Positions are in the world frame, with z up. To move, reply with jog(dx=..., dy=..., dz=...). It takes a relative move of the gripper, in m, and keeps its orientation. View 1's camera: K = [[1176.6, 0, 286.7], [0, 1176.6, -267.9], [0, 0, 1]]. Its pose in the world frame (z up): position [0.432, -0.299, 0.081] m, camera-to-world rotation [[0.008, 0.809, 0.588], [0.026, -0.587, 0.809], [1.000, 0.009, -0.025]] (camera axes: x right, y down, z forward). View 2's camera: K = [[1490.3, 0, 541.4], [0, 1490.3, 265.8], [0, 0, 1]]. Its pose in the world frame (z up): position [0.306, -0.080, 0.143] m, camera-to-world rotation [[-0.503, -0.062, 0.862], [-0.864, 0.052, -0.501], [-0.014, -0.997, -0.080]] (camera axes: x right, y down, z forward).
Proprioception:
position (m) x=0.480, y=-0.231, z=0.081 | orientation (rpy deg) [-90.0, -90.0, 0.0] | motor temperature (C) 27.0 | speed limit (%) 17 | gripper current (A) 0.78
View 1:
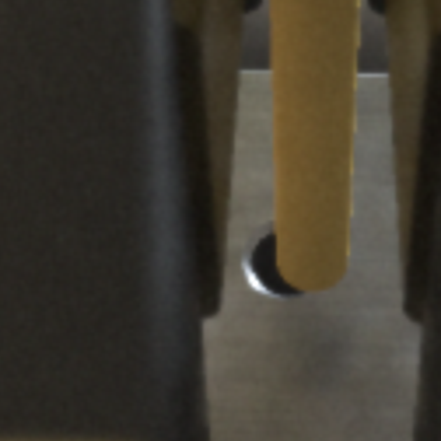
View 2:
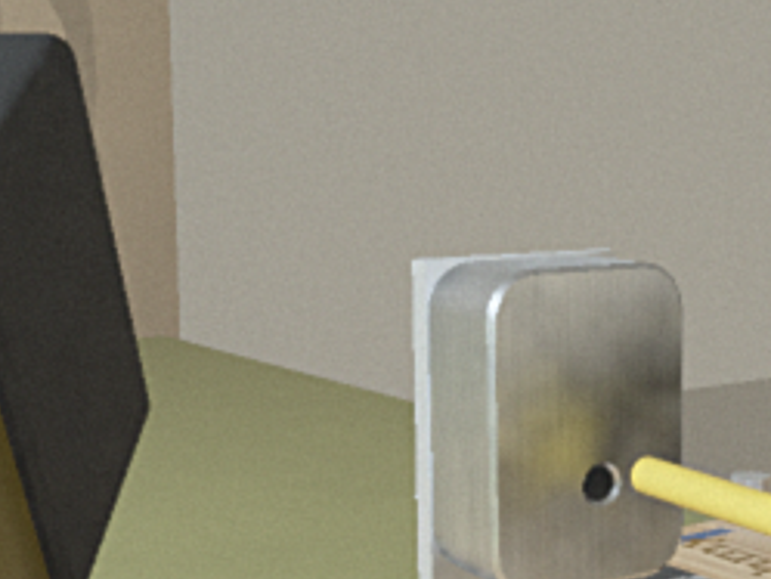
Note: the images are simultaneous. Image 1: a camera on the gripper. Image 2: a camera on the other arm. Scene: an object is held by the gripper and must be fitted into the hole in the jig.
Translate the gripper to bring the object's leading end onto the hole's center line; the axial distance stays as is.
jog(dx=0.000, dy=0.005, dz=-0.003)
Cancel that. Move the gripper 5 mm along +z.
jog(dx=0.000, dy=0.000, dz=0.005)
